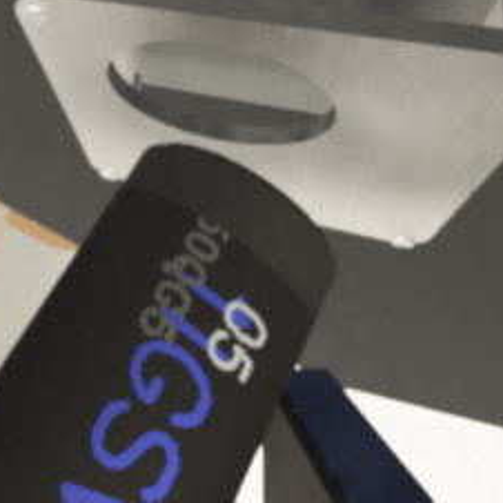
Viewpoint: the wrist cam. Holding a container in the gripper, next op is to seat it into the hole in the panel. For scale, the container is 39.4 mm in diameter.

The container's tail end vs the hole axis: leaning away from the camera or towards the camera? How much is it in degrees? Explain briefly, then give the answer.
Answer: If it were straight, the container would be seen about 74° from end-on
It's seen about 69° from end-on
Its tail end leans 74 - 69 = 5° towards the camera, so its leading end points away from the camera
Final answer: 5° towards

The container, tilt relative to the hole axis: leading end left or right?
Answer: Right
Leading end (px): x=235, y=205
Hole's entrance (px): x=215, y=98
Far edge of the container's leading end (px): x=226, y=235
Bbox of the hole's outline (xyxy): [106, 41, 336, 144]
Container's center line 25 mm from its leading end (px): x=170, y=323
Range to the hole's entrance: 14.3 cm
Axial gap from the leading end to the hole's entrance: 20.6 mm
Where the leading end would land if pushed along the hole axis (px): x=249, y=107
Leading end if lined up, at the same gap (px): x=198, y=194
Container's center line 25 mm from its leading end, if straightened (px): x=215, y=349
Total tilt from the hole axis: 20°
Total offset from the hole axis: 7.1 mm
